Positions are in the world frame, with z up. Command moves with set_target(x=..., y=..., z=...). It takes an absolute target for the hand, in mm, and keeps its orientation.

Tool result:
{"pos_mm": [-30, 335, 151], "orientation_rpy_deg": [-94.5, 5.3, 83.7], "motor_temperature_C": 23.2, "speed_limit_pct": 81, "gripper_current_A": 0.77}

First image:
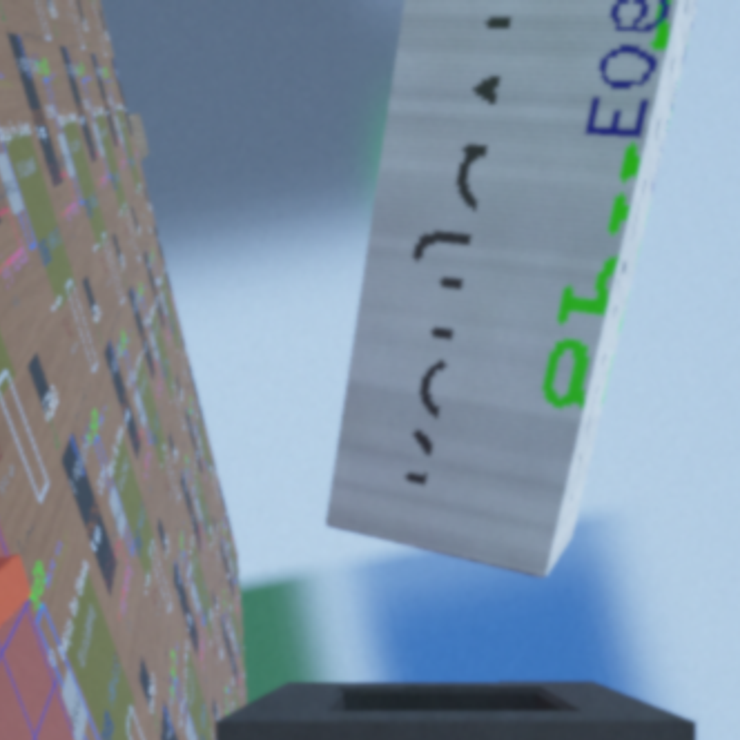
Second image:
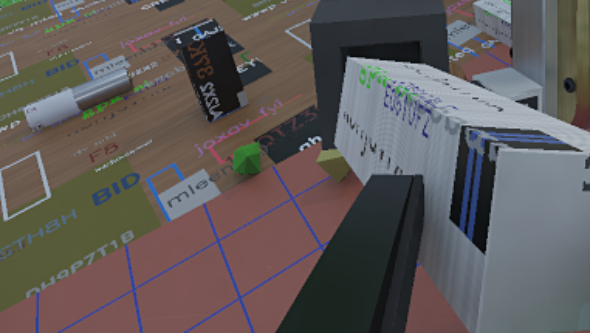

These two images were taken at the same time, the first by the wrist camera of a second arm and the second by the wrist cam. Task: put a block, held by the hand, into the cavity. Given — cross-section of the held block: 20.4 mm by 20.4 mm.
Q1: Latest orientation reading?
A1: [-94.5, 5.3, 83.7]
